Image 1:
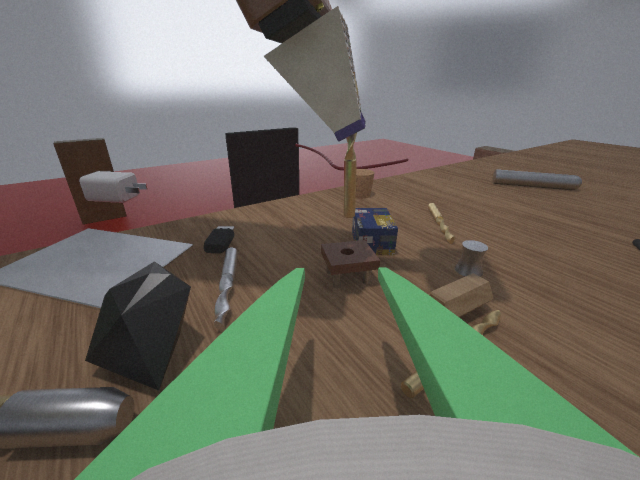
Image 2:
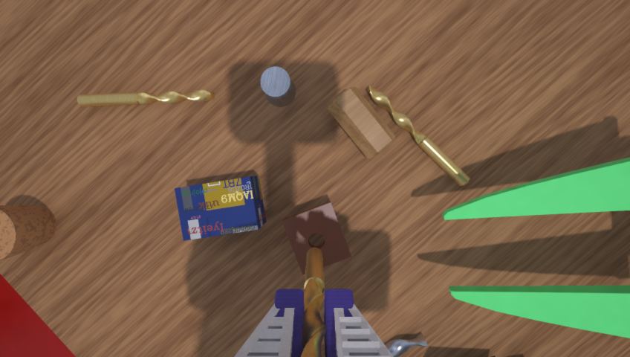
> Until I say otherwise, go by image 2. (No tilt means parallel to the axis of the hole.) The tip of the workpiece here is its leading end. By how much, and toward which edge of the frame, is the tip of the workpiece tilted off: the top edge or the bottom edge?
2° toward the top edge
